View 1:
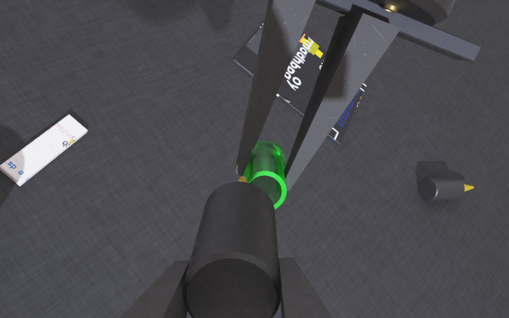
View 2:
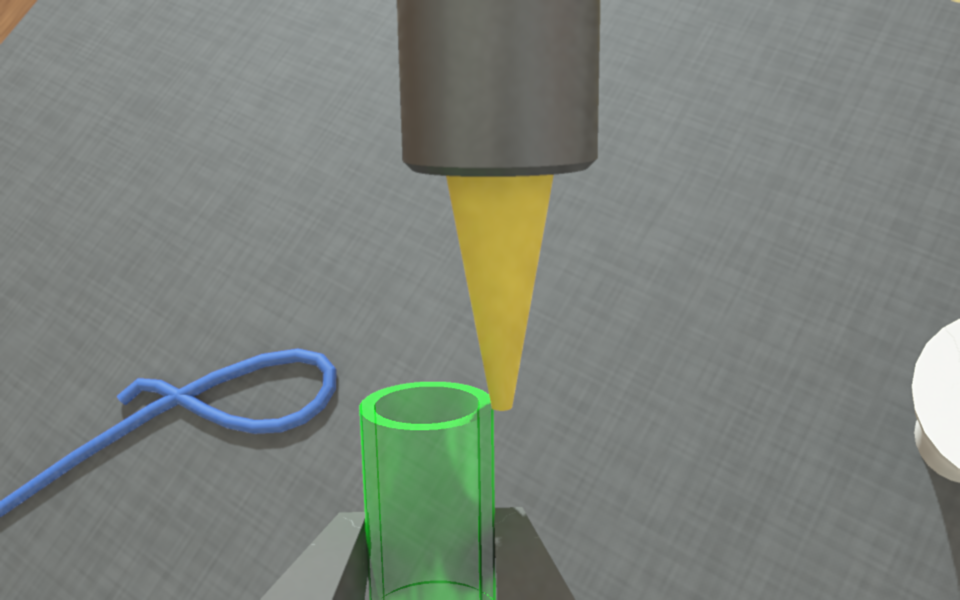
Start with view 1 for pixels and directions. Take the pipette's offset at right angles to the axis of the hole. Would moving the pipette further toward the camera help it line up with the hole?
No

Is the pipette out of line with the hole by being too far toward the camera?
Yes

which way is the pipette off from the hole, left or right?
left
